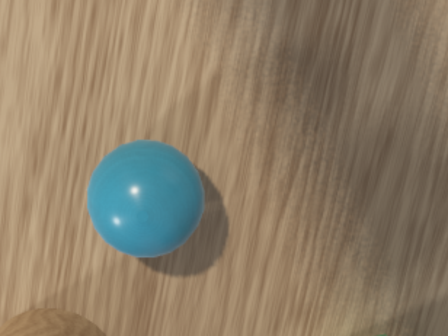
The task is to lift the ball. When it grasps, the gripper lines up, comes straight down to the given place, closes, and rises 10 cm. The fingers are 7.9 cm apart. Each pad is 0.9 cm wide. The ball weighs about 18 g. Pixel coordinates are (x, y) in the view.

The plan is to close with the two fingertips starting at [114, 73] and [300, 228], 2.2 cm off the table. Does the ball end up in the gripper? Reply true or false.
false
